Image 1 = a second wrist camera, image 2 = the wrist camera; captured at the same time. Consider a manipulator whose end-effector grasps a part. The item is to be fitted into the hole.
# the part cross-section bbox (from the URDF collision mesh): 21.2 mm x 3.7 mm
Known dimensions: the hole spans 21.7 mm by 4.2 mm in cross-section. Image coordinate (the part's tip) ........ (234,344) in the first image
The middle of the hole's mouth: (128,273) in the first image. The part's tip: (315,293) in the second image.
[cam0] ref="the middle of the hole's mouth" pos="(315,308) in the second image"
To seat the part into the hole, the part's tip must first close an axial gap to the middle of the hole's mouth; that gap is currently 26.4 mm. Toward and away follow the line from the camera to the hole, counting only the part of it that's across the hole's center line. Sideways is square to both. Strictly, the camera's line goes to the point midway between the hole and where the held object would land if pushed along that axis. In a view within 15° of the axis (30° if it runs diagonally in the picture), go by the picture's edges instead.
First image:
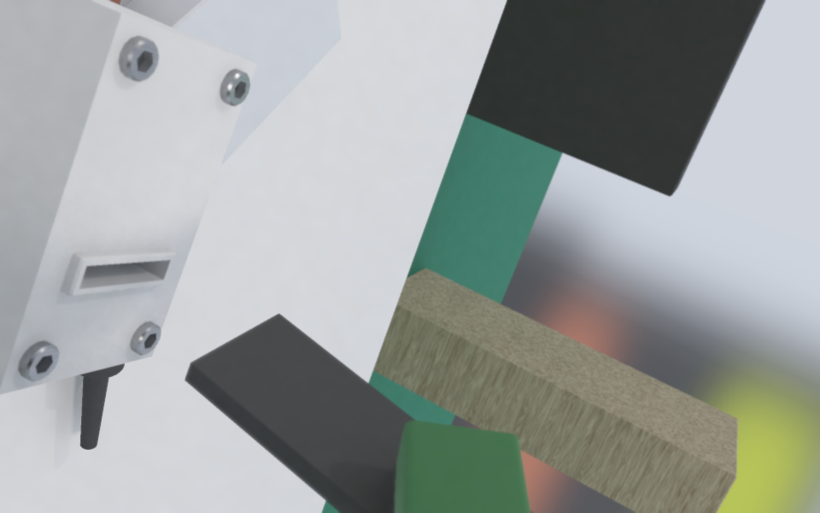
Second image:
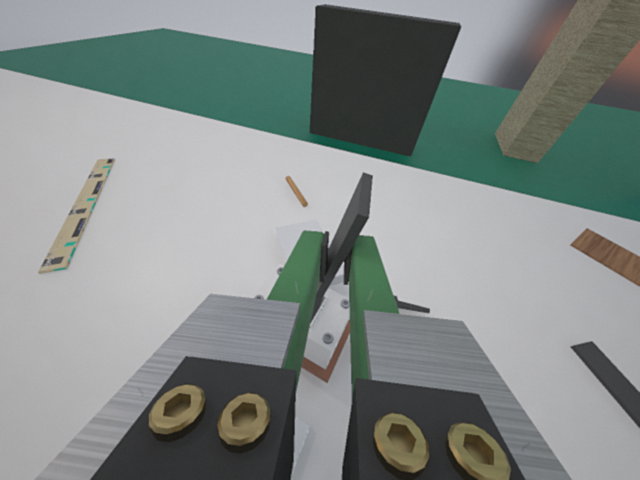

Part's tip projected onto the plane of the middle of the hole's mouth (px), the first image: (111,274)
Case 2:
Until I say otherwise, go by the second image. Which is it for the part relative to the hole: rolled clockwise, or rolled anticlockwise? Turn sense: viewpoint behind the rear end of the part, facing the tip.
Anticlockwise
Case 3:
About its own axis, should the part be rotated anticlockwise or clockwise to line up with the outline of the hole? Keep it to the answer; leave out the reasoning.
Clockwise
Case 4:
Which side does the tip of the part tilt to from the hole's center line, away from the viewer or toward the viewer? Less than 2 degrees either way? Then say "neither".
Away
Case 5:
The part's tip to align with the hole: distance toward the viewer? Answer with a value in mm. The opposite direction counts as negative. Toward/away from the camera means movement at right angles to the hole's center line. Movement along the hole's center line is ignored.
-3.9
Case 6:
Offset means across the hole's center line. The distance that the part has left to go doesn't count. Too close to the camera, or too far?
Too close.
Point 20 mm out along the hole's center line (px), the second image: (317,293)
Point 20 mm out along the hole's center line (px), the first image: (217,323)
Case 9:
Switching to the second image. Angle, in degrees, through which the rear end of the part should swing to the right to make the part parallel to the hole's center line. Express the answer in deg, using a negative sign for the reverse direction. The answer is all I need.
-9
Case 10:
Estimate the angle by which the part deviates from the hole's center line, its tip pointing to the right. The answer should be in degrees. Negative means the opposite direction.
-9
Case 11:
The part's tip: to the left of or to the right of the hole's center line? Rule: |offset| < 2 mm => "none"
none
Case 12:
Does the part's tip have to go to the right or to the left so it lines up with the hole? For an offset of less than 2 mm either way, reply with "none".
none
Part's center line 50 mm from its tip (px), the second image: (341,241)
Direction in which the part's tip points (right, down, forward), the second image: [-0.23, 0.59, 0.77]
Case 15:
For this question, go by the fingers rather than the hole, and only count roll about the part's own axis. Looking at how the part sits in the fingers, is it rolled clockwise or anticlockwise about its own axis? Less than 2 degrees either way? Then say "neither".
Clockwise
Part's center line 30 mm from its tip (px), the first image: (378,461)
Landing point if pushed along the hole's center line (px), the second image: (312,313)
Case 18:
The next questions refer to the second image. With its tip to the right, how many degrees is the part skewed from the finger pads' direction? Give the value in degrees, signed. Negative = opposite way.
-13
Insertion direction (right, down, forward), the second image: [-0.08, 0.67, 0.74]
